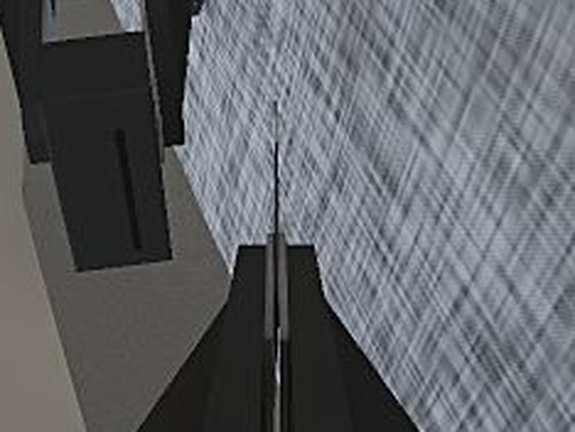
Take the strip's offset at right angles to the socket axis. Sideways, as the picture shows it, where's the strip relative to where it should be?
Too far right

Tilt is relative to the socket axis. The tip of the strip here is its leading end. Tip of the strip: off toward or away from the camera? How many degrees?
Away, 2°

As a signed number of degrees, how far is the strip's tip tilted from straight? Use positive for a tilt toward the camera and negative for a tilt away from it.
-2°

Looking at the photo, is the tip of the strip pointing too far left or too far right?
It's pointing too far right.

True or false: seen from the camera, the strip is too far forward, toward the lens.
True

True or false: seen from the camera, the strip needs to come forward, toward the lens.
False

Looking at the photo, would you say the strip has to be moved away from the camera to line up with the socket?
Yes
